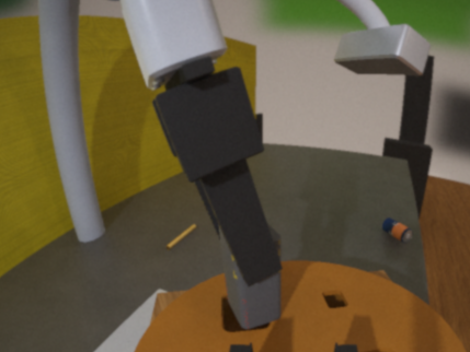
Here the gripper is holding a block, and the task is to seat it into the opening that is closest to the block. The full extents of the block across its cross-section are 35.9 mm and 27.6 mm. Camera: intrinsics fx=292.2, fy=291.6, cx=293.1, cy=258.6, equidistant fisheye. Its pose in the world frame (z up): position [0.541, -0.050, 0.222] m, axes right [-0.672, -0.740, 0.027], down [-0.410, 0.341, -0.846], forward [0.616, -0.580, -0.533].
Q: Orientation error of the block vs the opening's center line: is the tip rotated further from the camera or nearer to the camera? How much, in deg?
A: 0°
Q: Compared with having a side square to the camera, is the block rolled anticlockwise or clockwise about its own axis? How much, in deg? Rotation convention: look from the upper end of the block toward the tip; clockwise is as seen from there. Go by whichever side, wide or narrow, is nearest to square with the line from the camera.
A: 18° anticlockwise
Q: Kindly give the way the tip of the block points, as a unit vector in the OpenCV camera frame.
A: [-0.03, 0.85, 0.53]
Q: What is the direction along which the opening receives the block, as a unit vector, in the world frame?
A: [0.00, 0.00, -1.00]
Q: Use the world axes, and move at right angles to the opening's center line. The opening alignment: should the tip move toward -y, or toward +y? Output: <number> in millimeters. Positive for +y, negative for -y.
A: 5.4
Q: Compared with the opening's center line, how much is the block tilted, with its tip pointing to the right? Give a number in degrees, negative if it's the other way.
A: 0
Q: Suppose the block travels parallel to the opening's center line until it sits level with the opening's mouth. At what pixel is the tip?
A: (253, 307)
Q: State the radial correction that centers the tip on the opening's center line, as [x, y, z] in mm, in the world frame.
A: [2.1, 5.4, 0.0]
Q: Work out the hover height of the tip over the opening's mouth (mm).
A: 0.1
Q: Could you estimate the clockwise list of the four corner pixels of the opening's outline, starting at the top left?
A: (222, 294), (263, 290), (271, 326), (223, 331)
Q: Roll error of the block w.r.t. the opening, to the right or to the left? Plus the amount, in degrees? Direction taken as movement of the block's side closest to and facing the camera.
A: 15° right
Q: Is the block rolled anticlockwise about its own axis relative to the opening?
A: Yes
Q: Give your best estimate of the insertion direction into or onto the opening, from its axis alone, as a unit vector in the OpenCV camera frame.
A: [-0.03, 0.85, 0.53]
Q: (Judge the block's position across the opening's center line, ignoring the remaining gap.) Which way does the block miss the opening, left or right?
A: right
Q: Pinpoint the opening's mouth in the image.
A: (245, 309)
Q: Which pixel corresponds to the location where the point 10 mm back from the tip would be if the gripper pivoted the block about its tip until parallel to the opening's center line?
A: (252, 296)
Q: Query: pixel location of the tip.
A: (253, 307)
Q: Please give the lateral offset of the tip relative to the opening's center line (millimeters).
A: 5.8
